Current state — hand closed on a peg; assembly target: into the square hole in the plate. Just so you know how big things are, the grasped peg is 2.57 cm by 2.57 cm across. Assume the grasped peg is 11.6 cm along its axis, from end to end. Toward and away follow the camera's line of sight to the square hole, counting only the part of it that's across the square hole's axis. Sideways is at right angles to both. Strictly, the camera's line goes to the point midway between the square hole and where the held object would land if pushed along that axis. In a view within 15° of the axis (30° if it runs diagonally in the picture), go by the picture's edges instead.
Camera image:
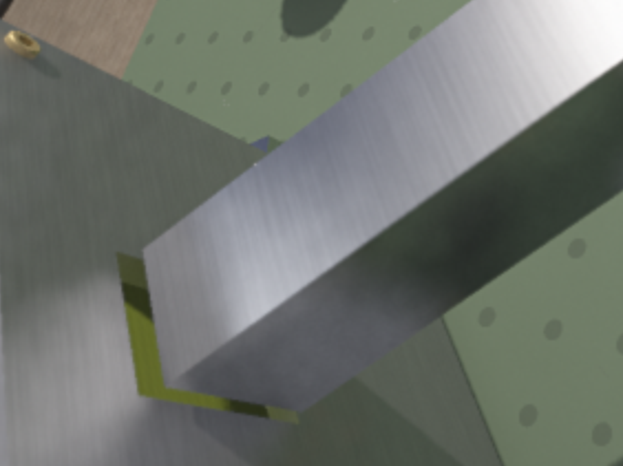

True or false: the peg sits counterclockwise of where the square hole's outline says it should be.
True.

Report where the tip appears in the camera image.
(225, 333)

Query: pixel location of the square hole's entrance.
(210, 340)

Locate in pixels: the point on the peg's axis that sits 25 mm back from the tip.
(339, 251)

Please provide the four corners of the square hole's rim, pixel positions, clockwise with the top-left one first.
(115, 250), (265, 299), (299, 424), (138, 395)

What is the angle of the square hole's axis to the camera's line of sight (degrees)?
54.8

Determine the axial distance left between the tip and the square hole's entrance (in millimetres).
2.2

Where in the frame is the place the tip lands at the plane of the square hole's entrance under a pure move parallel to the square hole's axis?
(216, 341)

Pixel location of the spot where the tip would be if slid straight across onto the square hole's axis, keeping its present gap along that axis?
(220, 332)
